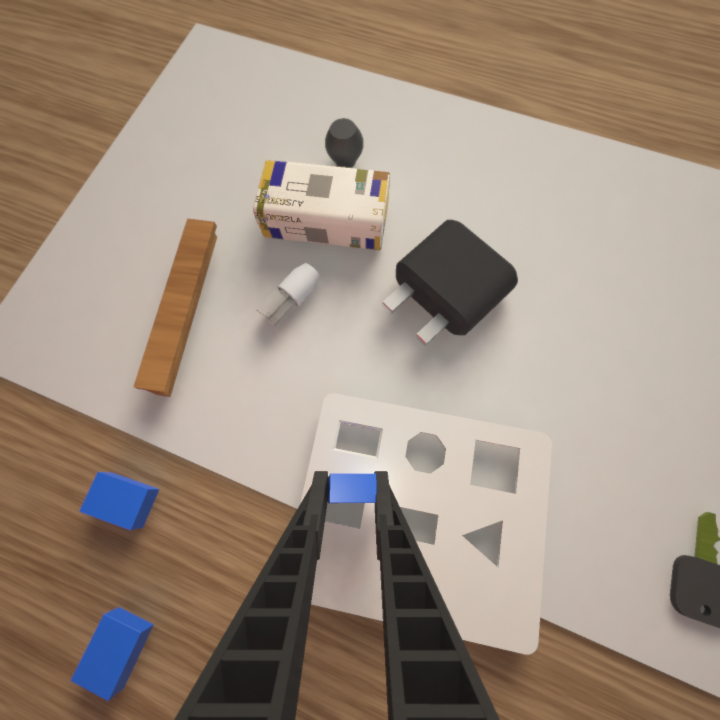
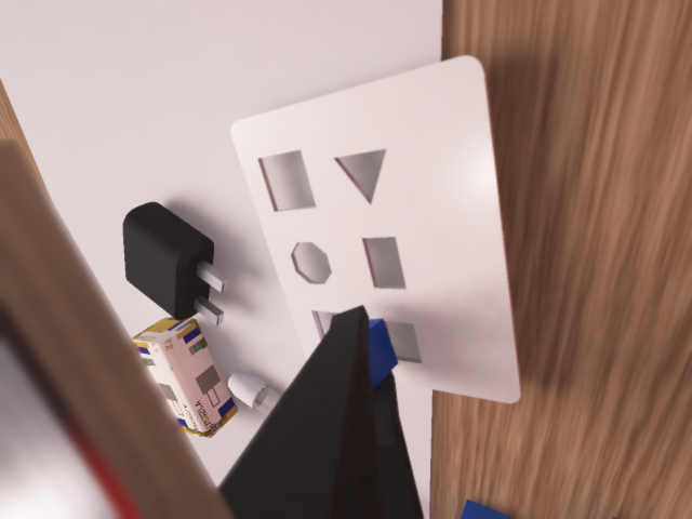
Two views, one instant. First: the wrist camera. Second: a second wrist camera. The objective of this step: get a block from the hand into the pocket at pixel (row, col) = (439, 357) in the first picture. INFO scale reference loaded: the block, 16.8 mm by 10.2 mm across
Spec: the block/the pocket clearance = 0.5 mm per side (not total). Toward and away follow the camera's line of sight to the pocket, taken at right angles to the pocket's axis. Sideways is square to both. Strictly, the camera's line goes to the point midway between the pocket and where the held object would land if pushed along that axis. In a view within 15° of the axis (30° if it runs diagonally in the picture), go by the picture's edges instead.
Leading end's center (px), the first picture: (348, 490)
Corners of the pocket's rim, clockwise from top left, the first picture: (340, 422), (380, 430), (375, 456), (334, 448)
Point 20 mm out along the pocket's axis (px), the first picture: (355, 433)
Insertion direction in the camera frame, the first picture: [0.03, 0.29, 0.96]
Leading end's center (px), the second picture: (379, 341)
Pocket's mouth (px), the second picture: (331, 333)
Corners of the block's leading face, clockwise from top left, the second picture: (360, 320), (383, 317), (398, 363), (375, 363)
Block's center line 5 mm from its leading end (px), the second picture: (371, 348)
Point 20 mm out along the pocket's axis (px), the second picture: (300, 366)
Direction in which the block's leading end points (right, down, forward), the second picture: [0.58, -0.31, 0.75]
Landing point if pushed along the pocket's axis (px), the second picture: (380, 338)
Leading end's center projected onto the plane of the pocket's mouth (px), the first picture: (348, 490)
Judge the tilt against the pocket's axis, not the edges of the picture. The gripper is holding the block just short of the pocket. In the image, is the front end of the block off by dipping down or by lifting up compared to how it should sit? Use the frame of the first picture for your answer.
down
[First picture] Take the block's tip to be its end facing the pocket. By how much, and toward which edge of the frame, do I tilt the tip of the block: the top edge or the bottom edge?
2° toward the top edge
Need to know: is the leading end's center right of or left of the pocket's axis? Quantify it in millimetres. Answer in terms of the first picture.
Left, 3.8 mm
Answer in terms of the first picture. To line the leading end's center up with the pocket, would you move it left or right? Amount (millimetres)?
Right, 3.8 mm
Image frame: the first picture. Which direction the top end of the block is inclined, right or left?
It is inclined to the right.
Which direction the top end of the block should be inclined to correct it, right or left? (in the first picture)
It should be inclined to the left.
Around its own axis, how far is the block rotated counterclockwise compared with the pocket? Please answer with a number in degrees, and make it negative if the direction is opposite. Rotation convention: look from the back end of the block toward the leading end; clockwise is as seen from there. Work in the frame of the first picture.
11
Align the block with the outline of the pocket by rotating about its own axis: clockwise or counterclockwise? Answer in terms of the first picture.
Clockwise
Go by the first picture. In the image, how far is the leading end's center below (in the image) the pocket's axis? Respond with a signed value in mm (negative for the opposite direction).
21.0
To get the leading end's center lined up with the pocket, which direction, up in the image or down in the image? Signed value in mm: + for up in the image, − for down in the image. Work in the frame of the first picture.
21.0
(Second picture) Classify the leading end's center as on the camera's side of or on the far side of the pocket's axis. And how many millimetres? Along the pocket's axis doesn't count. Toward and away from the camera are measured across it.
Camera's side, 15.6 mm
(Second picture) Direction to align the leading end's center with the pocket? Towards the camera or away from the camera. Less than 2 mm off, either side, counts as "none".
Away
